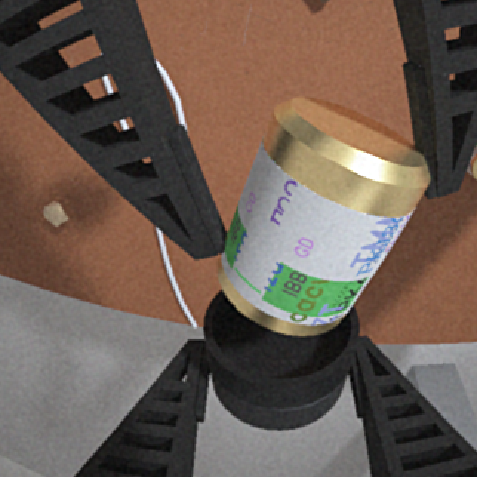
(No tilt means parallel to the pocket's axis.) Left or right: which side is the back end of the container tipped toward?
Right
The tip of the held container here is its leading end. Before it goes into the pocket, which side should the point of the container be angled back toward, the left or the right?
It should be angled back toward the right.
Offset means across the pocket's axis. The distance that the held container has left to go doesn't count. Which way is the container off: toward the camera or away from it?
Toward the camera, 3.6 mm.
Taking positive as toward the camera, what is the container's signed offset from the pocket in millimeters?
+3.6 mm
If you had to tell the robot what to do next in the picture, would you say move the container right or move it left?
I'd say move it right.
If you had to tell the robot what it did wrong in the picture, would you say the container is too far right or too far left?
I'd say it's too far left.
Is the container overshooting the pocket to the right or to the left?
left
